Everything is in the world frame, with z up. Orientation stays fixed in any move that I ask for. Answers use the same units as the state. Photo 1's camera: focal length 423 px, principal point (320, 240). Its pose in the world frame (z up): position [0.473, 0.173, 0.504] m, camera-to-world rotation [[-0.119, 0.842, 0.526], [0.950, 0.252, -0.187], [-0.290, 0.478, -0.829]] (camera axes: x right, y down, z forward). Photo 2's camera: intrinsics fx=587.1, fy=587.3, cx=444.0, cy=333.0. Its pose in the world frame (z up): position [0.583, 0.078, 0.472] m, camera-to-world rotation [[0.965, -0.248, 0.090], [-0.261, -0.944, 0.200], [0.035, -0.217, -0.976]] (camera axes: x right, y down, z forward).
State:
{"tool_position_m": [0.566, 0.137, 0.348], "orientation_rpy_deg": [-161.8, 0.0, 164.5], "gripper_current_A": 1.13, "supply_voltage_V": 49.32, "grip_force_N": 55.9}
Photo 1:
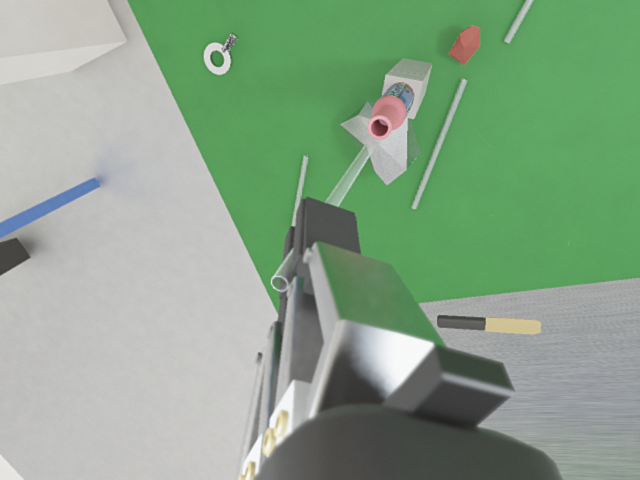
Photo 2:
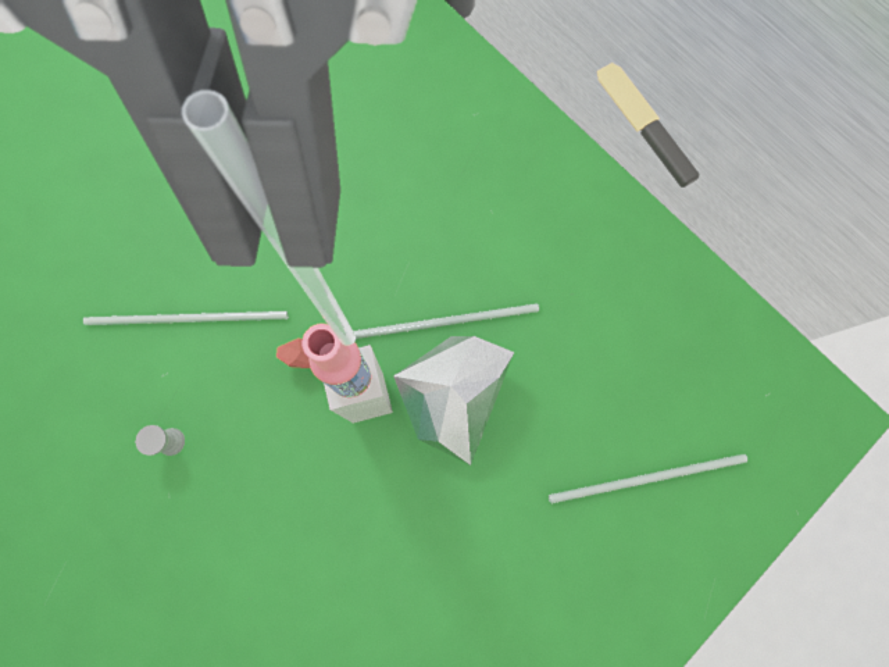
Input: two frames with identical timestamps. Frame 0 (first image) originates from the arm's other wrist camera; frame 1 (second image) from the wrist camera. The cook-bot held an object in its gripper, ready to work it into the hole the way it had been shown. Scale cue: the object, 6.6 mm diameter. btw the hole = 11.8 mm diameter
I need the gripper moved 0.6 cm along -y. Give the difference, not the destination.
[0.000, -0.006, 0.000]
